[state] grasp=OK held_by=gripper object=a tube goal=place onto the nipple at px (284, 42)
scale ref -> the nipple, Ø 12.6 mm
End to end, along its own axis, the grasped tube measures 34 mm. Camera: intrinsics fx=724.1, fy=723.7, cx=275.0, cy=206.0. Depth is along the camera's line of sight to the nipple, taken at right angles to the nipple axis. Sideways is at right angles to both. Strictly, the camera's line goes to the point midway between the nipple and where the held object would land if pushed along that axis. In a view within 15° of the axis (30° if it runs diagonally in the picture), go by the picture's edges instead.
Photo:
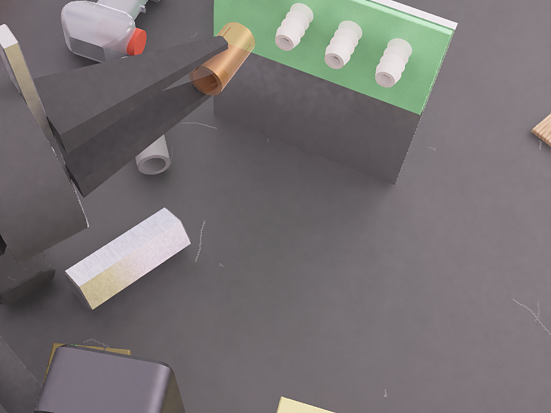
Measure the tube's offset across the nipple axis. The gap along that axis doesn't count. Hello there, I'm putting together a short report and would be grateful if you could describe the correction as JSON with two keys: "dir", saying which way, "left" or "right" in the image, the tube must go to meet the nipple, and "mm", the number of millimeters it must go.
{"dir": "right", "mm": 19.8}
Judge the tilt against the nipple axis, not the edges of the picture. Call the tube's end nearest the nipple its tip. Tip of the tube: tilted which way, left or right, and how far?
3° to the right
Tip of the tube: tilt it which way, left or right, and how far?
3° to the left
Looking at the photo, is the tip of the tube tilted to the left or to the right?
To the right.
